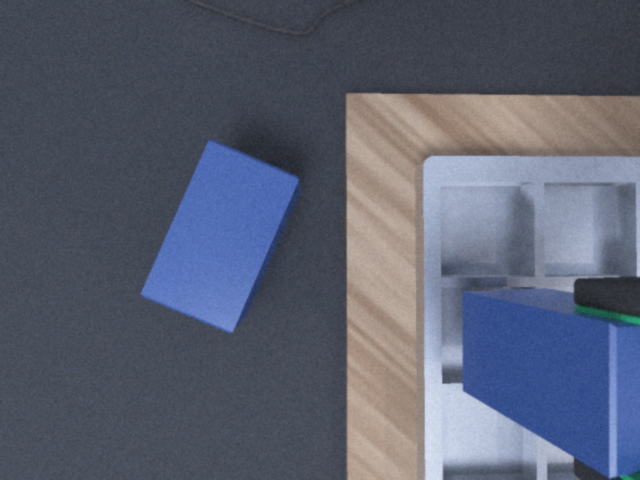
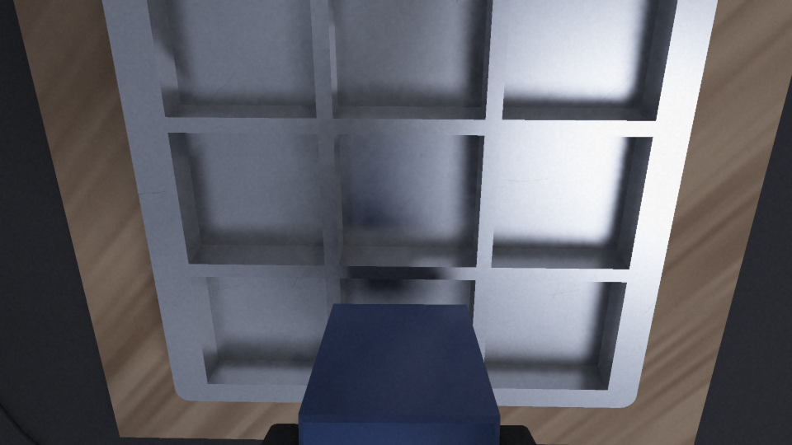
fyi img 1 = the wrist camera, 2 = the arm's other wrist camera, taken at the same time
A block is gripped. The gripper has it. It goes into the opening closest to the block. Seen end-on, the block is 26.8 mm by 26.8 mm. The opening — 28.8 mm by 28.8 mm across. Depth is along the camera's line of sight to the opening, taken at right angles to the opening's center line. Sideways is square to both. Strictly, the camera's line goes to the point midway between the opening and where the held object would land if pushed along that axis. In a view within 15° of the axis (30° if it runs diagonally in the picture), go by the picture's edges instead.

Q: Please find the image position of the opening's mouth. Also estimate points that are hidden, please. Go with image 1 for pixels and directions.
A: (488, 335)

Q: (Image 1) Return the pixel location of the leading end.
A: (503, 337)

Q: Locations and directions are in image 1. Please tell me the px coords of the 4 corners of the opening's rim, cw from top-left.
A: (441, 287), (535, 287), (536, 382), (441, 383)

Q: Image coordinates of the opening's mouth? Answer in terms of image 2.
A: (407, 335)

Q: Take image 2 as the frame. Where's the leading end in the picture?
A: (399, 364)

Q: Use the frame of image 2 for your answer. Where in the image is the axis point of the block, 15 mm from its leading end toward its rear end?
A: (399, 398)

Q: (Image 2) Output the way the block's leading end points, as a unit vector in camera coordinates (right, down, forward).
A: [0.00, -0.20, 0.98]

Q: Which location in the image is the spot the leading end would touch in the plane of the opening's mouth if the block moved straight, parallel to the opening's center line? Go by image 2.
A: (400, 335)

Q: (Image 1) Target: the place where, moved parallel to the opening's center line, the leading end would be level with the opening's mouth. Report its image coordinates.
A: (488, 330)

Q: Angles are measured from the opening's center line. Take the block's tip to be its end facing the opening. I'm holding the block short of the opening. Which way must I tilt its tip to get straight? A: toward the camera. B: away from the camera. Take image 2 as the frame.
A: A

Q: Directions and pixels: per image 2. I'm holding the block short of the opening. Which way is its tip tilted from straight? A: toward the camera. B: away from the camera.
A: B

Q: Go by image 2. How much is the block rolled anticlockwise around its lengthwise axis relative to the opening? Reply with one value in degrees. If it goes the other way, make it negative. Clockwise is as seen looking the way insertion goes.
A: 0

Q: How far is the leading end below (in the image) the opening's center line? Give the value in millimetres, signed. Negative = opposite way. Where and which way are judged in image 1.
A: -1
